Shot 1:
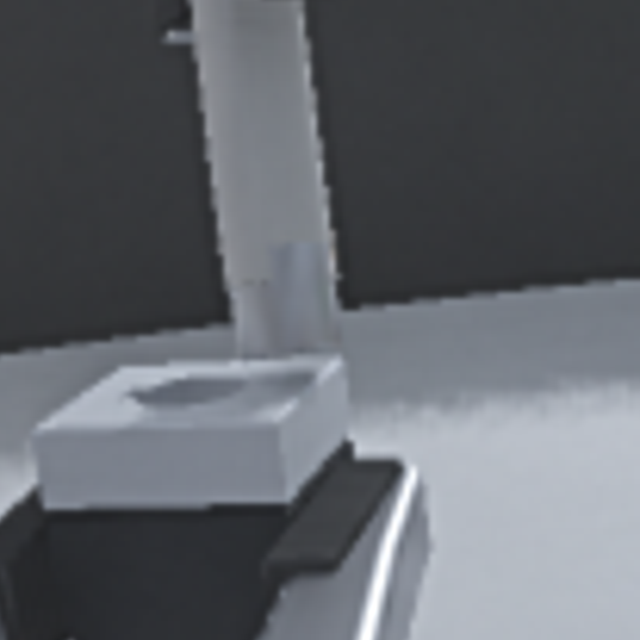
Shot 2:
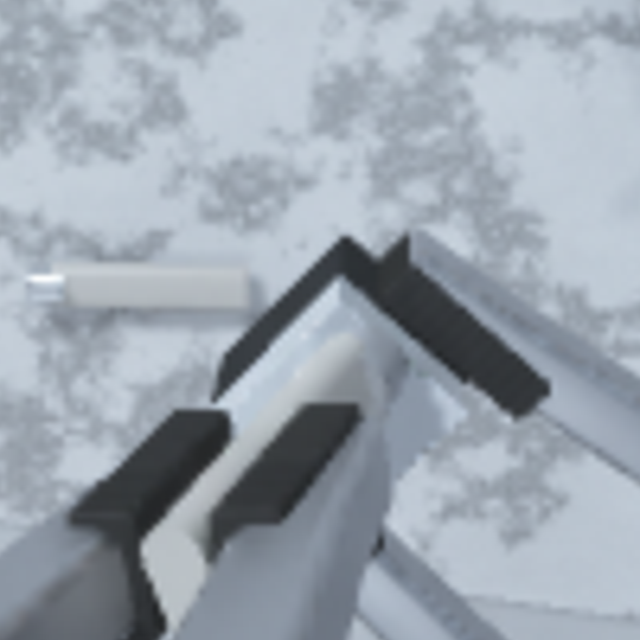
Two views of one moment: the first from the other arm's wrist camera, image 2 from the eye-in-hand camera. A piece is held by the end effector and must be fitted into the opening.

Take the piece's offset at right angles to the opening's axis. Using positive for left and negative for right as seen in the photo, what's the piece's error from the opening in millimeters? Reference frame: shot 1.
-9.9 mm
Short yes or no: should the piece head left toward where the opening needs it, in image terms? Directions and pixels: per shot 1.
Yes
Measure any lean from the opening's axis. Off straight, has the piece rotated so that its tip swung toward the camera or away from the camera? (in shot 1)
Toward the camera
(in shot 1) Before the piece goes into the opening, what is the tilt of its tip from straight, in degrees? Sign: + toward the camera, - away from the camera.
+16°
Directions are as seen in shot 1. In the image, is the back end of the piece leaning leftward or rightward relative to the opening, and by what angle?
Leftward, 2°
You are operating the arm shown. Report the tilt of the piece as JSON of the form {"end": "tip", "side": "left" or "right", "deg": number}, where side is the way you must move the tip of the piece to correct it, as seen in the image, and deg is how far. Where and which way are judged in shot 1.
{"end": "tip", "side": "left", "deg": 2}
